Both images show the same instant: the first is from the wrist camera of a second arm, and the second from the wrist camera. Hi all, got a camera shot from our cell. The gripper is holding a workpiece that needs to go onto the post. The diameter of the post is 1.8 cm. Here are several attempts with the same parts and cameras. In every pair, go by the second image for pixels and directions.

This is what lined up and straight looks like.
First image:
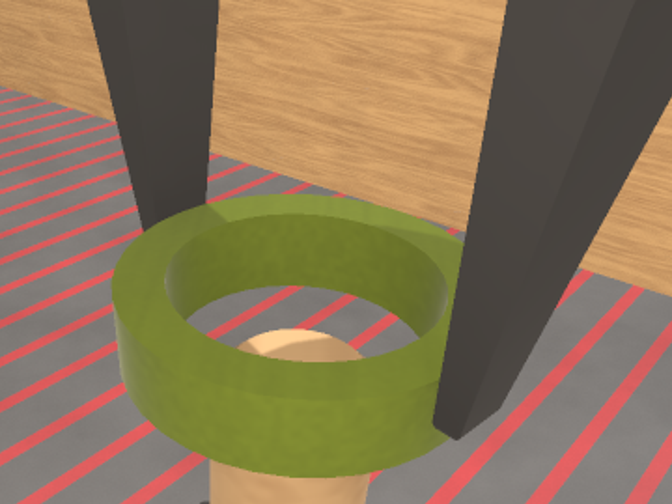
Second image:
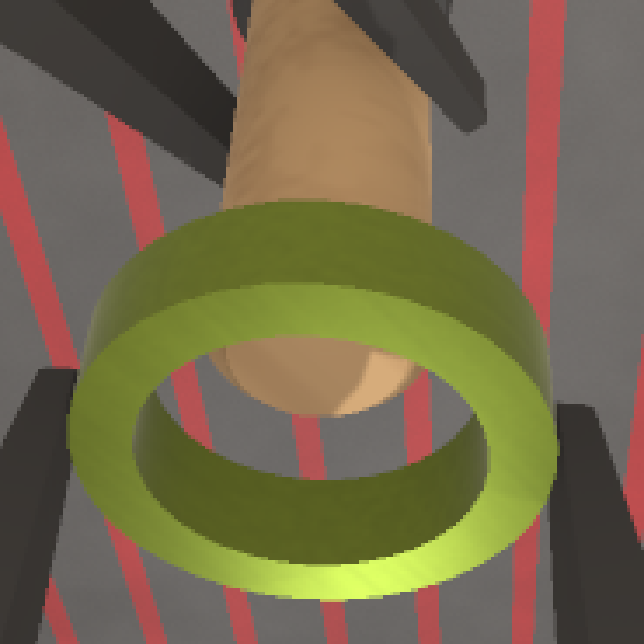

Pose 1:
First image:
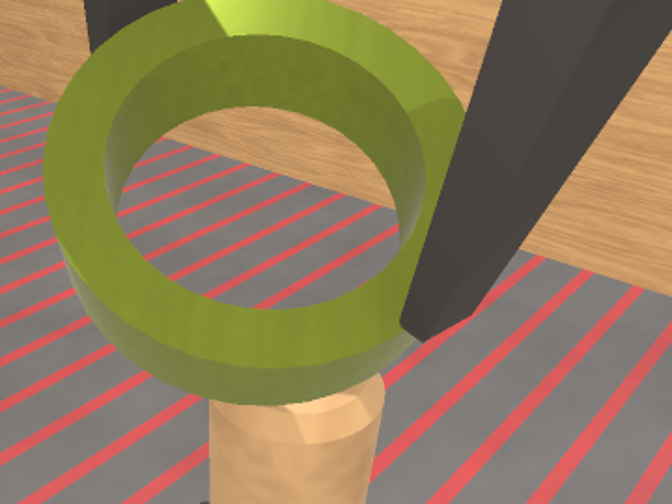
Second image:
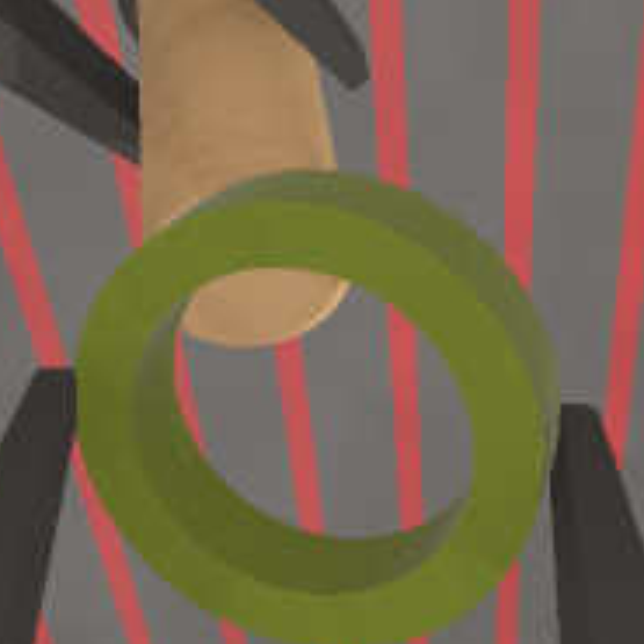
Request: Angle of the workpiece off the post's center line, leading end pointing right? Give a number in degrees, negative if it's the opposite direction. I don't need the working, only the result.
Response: 20.6
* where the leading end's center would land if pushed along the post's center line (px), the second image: (310, 272)

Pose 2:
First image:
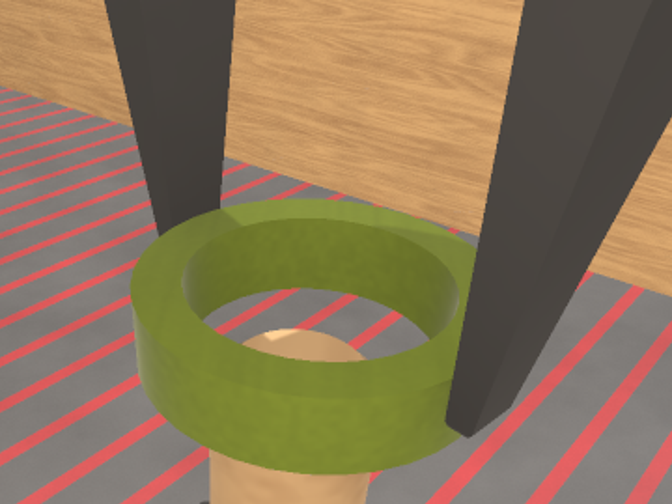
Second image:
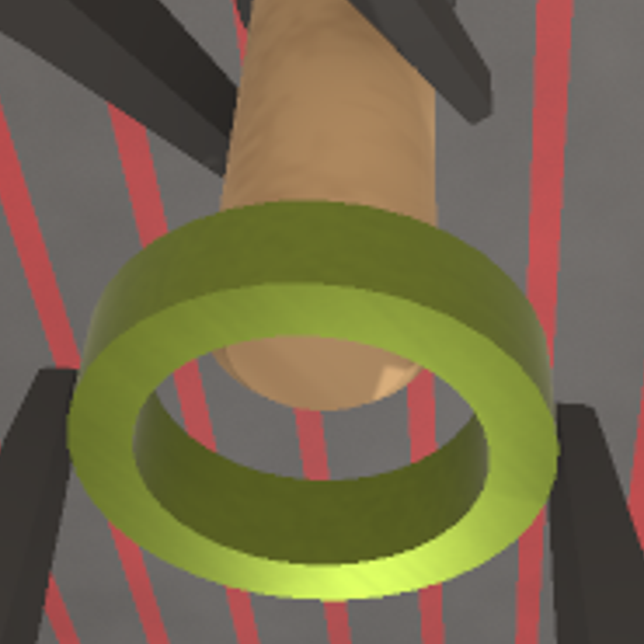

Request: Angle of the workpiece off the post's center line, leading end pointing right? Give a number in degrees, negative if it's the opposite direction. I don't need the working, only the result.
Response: -0.3
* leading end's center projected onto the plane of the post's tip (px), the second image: (315, 366)
